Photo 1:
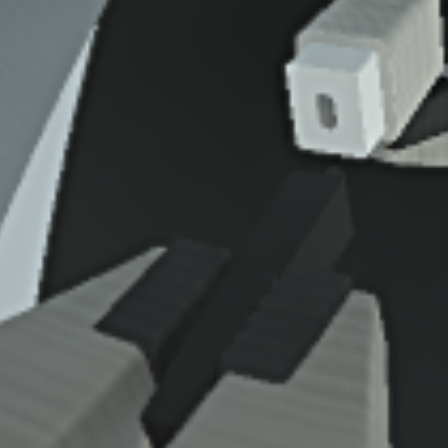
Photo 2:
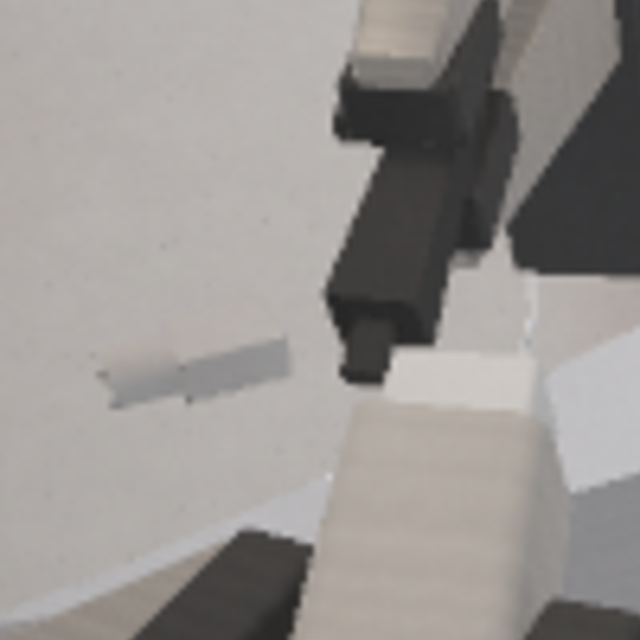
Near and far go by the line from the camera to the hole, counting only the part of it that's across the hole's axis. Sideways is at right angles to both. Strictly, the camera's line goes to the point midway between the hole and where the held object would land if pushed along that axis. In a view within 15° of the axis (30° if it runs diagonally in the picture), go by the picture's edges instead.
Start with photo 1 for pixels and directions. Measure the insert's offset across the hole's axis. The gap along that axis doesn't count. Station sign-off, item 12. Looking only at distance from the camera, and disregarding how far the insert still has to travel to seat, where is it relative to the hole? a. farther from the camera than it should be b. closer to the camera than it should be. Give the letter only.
a
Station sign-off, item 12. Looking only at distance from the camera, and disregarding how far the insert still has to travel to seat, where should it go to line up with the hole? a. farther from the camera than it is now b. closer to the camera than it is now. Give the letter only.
b
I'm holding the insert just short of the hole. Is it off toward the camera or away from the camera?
It's off away from the camera.
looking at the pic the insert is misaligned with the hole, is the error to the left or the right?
to the right
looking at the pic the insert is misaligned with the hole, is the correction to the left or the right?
to the left
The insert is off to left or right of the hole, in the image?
Right
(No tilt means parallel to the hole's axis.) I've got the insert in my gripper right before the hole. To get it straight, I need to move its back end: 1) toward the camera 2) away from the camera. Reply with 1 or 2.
2
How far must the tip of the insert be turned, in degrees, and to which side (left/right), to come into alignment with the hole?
2 degrees, right
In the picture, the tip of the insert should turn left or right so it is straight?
right
